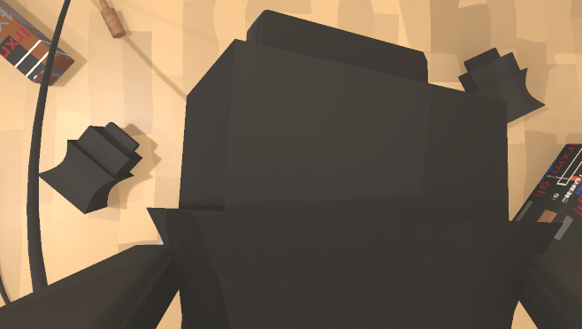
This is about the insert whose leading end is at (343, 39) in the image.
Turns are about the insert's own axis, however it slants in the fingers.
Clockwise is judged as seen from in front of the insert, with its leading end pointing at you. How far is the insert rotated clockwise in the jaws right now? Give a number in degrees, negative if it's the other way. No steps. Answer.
-30
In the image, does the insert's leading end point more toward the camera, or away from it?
Away
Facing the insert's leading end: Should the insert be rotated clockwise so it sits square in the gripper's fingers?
Yes
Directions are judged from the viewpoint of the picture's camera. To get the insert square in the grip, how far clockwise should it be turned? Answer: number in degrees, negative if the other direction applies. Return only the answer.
-30
